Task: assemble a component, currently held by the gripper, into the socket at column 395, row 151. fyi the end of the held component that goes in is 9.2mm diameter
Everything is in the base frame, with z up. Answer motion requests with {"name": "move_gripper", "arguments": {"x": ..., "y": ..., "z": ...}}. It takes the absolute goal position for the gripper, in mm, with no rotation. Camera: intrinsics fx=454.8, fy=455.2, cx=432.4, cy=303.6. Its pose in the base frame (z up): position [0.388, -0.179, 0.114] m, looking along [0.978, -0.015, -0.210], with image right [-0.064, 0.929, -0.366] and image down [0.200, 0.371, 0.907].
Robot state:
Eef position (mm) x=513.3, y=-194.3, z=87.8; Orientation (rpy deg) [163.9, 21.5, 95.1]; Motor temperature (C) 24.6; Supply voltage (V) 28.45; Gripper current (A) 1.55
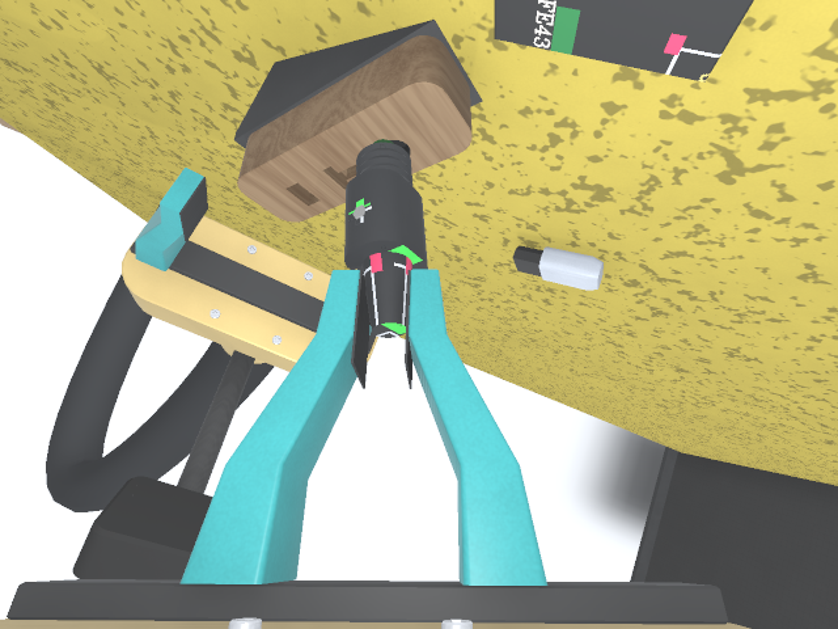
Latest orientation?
[163.9, 21.5, 95.1]

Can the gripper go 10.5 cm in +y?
{"name": "move_gripper", "arguments": {"x": 513.3, "y": -89.3, "z": 87.8}}
